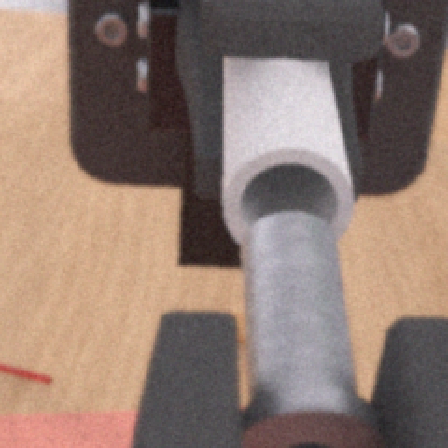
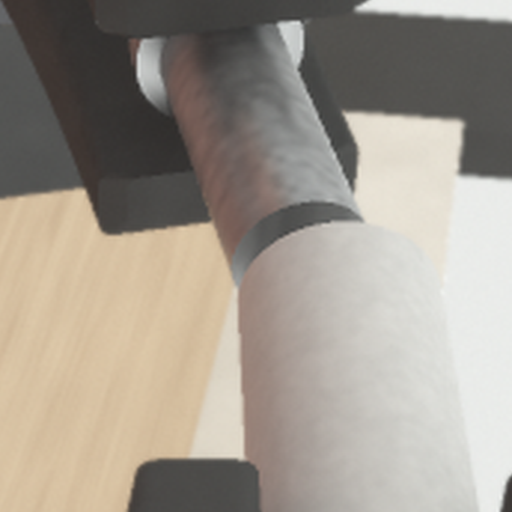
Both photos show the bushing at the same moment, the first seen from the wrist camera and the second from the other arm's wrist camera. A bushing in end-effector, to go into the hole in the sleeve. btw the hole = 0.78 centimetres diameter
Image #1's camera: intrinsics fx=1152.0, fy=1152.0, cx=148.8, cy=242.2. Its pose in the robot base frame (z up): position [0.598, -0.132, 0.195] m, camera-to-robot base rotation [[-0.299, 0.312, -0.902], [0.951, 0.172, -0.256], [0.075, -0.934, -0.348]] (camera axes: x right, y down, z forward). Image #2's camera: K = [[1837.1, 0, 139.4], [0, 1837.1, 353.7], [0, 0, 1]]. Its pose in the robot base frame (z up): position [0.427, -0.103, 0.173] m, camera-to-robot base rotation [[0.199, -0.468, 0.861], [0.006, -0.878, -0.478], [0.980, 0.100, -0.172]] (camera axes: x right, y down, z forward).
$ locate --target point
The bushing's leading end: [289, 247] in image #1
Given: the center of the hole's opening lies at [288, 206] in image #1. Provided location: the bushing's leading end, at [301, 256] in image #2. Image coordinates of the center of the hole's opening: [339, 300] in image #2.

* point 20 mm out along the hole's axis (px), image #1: [303, 357]
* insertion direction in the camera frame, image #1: [0.06, -0.51, 0.86]
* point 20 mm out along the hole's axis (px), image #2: [314, 75]
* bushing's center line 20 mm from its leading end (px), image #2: [213, 36]
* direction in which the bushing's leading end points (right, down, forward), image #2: [0.20, 0.70, -0.69]
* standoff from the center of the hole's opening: 3.4 mm
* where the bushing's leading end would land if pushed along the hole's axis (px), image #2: [305, 300]
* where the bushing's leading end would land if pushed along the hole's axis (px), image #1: [287, 225]
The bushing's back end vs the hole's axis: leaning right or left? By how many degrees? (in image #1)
0 degrees
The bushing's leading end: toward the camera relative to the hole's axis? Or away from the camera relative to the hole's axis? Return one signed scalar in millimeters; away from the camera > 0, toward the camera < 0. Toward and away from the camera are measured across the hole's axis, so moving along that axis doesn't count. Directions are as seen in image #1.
+1.7
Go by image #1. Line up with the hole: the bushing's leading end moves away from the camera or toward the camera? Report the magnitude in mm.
toward, 1.7 mm
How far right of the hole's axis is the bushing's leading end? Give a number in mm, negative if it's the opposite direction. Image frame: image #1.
-0.3
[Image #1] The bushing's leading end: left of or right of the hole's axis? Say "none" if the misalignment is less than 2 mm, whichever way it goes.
none
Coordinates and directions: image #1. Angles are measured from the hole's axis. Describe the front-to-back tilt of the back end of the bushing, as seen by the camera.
Leaning away from the camera
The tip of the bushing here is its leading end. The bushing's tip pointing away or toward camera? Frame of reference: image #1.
toward
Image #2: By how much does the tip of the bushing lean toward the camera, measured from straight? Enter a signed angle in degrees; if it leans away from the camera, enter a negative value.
-4°
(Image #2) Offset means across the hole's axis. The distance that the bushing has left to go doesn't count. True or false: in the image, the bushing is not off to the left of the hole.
False
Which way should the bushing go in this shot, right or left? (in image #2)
It should go right.
